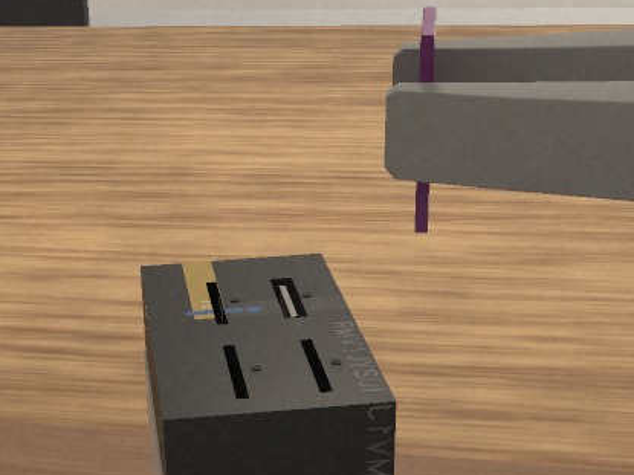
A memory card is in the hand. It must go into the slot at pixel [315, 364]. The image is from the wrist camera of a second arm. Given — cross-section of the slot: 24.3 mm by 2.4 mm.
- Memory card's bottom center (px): (422, 210)
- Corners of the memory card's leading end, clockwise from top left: (417, 188), (429, 188), (427, 233), (414, 233)
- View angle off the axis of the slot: 65°
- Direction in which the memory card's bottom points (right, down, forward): [0.05, 0.89, 0.46]
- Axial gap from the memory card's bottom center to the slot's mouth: 34.6 mm
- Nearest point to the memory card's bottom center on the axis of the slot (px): (315, 192)
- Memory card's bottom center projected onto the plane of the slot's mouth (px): (415, 389)
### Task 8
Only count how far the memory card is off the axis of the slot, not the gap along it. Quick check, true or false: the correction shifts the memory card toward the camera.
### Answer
False
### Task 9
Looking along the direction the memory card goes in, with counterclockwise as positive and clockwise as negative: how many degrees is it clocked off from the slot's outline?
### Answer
-15°
